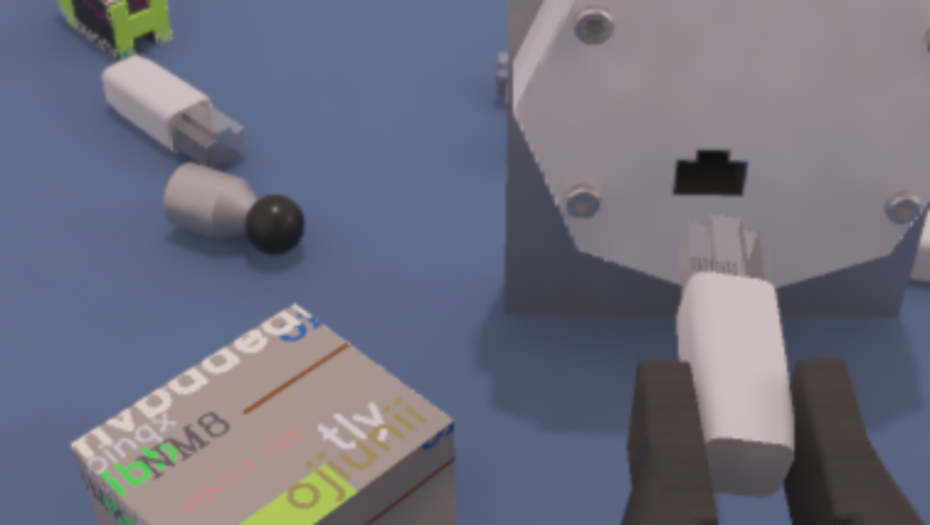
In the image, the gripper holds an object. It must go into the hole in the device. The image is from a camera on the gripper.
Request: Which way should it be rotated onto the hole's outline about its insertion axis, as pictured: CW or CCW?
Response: CCW
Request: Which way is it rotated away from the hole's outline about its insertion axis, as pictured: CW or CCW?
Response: CW
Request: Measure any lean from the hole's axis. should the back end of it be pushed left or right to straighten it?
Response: right
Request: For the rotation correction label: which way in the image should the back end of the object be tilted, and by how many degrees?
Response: Right, 3.2°
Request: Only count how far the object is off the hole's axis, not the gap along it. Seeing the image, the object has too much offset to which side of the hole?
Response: The left
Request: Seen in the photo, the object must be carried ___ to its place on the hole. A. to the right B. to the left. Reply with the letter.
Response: A
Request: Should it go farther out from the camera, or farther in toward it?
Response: Farther in toward the camera, 1.2 mm.
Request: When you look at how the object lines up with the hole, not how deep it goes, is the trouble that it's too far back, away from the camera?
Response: Yes
